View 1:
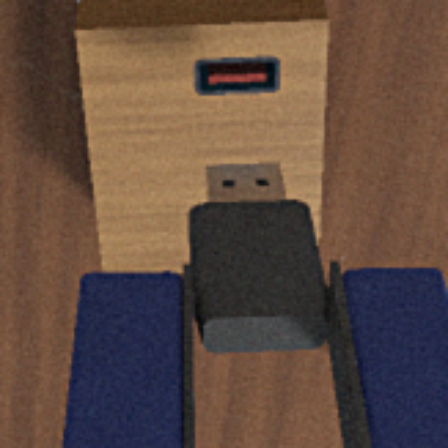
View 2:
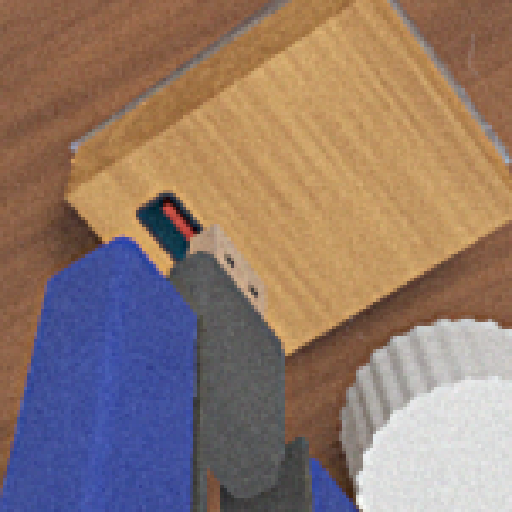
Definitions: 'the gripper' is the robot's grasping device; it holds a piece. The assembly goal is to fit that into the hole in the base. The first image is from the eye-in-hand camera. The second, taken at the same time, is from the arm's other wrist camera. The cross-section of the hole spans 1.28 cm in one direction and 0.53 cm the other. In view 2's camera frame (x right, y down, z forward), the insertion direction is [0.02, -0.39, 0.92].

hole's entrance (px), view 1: [237, 76]
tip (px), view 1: [242, 174]
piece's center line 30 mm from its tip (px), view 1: [259, 294]
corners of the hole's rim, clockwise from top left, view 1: [198, 63], [275, 60], [275, 88], [199, 91]
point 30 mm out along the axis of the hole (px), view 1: [247, 178]
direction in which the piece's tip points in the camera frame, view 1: [-0.05, -0.61, 0.79]
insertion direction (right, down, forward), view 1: [-0.03, -0.62, 0.78]
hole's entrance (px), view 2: [180, 235]
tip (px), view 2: [228, 262]
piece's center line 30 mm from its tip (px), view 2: [221, 394]
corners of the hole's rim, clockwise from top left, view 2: [139, 213], [168, 194], [220, 256], [192, 275]
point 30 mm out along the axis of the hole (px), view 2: [171, 353]
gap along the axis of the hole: 16.4 mm
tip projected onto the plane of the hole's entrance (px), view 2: [229, 204]
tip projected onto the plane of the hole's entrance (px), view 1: [237, 120]

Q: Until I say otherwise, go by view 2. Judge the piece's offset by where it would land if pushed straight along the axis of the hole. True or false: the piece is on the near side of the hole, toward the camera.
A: True

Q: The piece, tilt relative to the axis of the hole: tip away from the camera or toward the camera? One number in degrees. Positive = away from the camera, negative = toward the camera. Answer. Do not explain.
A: 1

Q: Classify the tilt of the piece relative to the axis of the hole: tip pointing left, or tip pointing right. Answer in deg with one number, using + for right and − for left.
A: 1

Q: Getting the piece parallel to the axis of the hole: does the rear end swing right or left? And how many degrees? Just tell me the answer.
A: right, 1°

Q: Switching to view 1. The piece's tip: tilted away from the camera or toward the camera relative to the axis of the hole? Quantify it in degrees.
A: 0°
